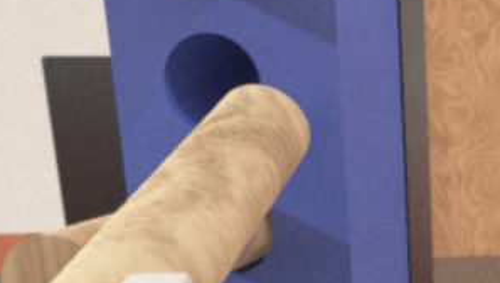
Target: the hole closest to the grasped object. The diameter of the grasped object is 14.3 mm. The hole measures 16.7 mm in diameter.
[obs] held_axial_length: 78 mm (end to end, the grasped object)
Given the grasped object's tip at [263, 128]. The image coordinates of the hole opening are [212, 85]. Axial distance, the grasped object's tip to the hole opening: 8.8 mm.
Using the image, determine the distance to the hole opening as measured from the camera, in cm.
17.2 cm
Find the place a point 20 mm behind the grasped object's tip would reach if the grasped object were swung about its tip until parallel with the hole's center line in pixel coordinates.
[201, 139]
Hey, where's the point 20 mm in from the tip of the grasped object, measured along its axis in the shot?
[221, 183]
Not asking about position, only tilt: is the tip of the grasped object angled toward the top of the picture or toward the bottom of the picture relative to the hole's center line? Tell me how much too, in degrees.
Up, 18°
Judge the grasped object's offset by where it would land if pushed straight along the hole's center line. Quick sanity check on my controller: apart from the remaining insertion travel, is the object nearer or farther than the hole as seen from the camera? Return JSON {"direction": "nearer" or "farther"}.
{"direction": "nearer"}
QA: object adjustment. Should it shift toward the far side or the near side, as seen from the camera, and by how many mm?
Far side, 11.2 mm
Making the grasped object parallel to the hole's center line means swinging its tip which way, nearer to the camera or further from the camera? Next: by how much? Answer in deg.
Nearer, 3°
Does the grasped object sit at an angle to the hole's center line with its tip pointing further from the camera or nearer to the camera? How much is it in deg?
Further, 3°
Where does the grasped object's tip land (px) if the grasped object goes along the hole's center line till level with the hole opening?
[286, 124]
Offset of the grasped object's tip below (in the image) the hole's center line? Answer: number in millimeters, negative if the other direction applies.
+7.6
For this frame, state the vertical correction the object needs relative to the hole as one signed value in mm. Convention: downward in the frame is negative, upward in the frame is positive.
+7.6 mm
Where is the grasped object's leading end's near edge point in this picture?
[307, 123]
